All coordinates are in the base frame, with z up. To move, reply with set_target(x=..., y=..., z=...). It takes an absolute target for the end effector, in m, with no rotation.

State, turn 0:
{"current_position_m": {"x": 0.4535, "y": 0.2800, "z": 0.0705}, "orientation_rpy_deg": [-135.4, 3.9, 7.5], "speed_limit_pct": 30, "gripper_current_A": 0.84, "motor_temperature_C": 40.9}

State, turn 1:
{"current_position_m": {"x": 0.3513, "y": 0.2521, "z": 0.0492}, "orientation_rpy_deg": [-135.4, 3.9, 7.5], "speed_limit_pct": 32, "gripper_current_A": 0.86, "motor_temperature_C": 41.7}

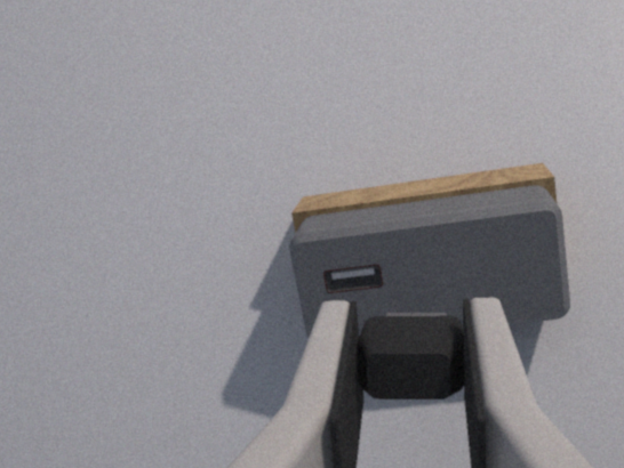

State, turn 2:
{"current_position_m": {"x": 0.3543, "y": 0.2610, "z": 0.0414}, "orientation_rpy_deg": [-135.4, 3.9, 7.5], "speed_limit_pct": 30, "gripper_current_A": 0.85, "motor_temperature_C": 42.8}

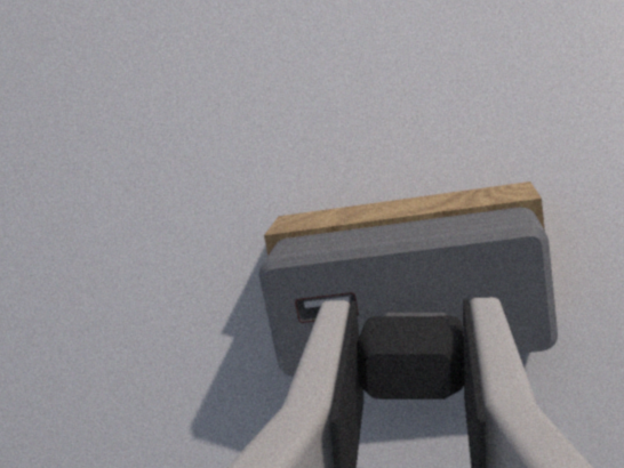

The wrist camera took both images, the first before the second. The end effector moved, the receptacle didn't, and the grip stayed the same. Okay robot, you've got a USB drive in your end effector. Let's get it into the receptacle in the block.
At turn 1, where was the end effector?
{"x": 0.3513, "y": 0.2521, "z": 0.0492}

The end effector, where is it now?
{"x": 0.3543, "y": 0.2610, "z": 0.0414}
